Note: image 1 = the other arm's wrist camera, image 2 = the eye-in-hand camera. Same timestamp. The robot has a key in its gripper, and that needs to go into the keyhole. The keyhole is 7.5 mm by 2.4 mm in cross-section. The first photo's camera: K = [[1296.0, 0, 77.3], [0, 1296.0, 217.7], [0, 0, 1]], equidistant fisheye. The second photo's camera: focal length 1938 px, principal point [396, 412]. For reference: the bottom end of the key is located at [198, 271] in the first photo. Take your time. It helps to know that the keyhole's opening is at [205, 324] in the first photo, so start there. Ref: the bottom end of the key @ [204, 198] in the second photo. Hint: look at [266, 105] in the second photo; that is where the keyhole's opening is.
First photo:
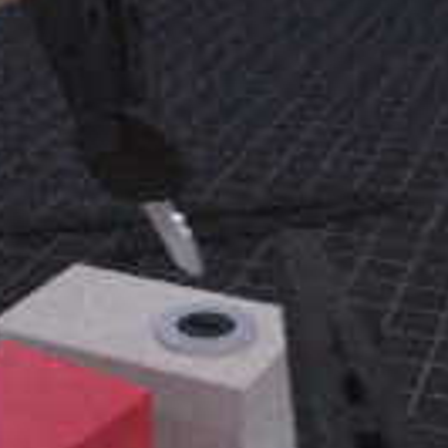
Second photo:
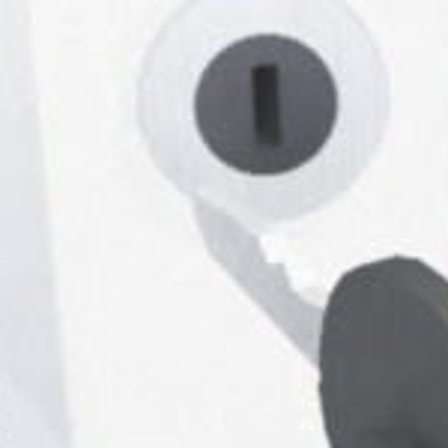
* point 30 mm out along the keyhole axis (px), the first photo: [207, 196]
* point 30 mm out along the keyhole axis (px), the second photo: [317, 208]
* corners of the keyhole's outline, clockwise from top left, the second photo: [250, 65], [277, 63], [282, 145], [255, 147]
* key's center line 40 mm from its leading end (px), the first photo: [118, 131]
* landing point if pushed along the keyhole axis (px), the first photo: [198, 308]
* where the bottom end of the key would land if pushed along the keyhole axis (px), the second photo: [194, 168]

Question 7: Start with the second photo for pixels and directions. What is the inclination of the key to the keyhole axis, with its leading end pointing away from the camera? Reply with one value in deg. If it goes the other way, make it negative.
-23
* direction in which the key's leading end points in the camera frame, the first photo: [0.46, 0.74, 0.49]

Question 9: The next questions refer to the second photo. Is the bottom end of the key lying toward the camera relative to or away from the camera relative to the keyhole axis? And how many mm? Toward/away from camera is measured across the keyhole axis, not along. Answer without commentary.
away, 2.8 mm

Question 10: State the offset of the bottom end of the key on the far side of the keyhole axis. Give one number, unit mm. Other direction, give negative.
2.8
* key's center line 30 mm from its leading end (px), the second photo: [392, 394]

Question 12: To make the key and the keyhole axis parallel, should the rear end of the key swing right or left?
left

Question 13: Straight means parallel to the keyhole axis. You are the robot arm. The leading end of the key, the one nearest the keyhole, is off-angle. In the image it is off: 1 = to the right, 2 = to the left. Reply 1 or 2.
2

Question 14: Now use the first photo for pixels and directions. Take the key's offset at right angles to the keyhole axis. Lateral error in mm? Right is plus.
-1.7 mm
